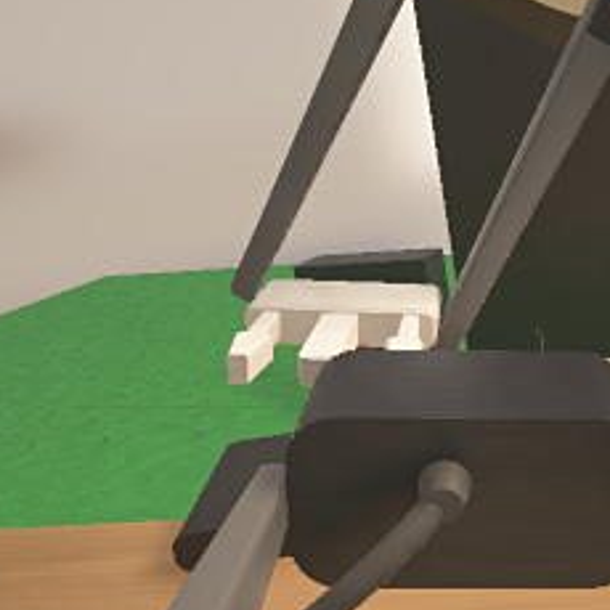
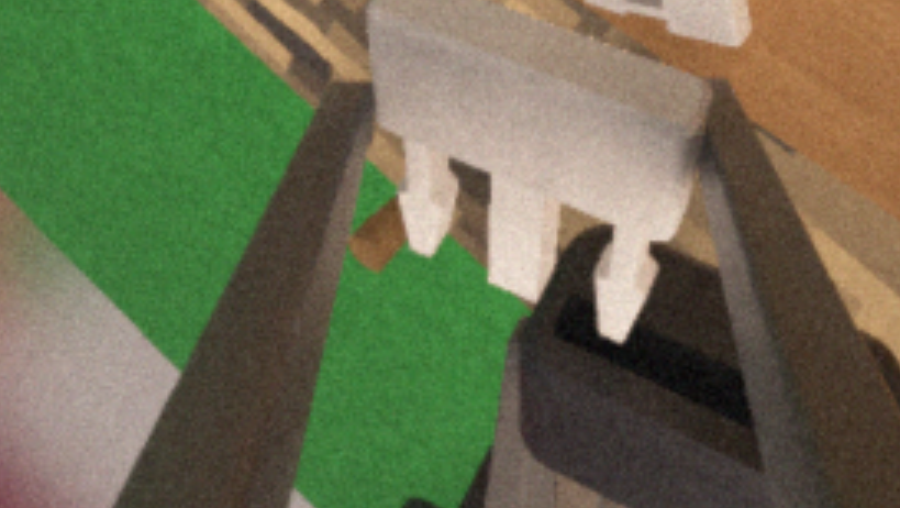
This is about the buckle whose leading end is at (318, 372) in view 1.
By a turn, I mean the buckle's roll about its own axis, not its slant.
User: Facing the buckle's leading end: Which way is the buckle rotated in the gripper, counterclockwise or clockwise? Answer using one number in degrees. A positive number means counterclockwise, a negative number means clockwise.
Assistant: 25

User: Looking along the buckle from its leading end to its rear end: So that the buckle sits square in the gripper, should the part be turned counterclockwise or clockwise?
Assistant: clockwise

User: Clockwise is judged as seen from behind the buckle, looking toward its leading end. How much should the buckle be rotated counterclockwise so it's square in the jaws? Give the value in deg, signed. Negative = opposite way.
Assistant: 25

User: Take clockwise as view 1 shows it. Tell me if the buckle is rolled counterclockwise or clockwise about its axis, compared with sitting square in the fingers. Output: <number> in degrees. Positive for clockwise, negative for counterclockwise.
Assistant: -25
